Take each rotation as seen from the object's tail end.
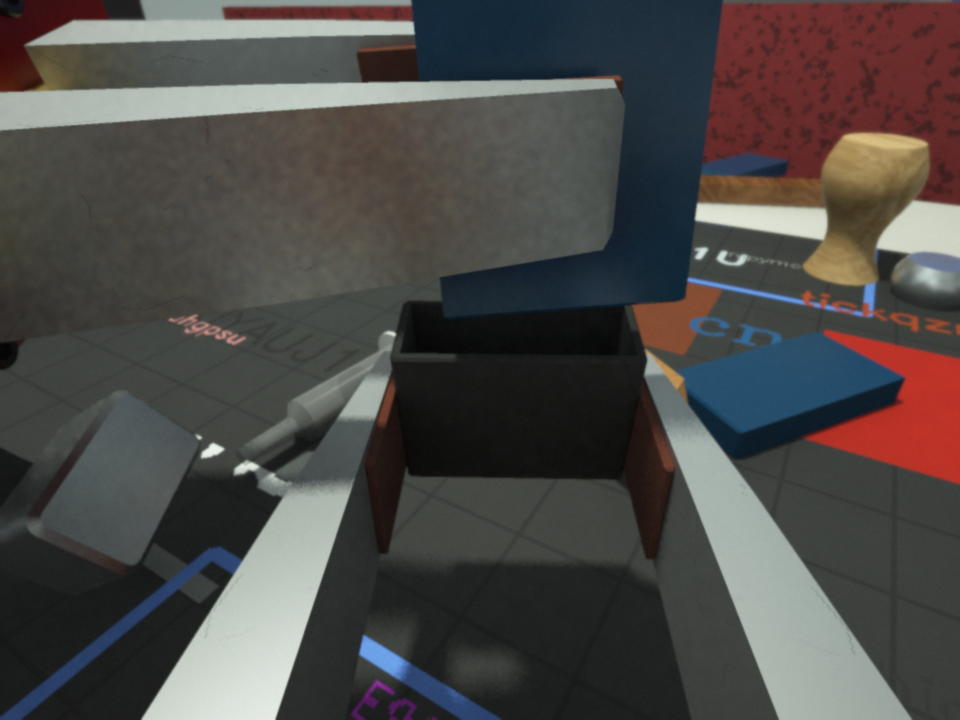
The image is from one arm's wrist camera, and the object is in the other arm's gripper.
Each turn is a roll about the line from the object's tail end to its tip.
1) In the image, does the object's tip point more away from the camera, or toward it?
Away
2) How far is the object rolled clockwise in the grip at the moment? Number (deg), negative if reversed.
-5
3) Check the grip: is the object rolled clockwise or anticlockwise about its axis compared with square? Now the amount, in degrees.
5° anticlockwise
